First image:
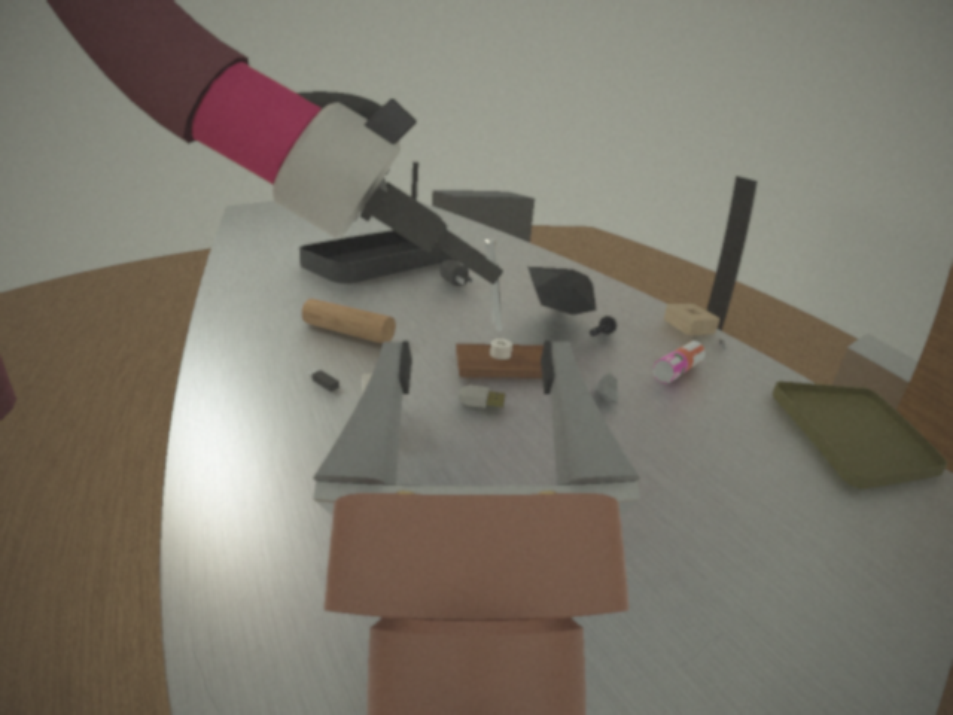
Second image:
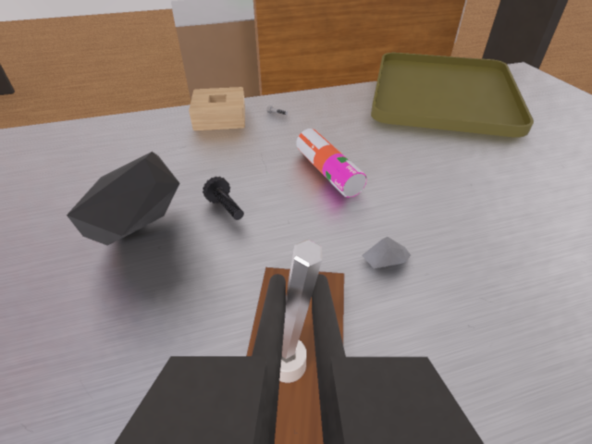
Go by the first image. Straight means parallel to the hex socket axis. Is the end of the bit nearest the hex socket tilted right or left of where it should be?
right
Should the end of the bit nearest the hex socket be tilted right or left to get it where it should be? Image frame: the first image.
left
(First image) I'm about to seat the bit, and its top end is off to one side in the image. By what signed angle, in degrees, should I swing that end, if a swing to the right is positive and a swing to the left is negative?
9°
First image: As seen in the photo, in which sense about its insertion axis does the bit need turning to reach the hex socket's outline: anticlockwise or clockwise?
clockwise
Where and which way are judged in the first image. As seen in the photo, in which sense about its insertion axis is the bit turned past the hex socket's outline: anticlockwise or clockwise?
anticlockwise
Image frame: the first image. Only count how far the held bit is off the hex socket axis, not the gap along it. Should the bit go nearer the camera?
No
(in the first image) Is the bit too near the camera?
Yes
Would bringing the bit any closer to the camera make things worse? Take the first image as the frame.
Yes
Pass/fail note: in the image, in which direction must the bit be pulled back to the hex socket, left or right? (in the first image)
Right
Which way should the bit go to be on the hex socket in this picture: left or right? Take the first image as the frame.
right
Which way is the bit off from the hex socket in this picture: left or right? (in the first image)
left
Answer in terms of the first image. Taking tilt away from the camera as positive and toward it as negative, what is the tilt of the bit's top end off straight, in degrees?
-9°
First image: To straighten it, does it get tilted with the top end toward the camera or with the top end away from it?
Top away
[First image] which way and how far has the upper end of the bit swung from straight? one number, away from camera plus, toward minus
-9°
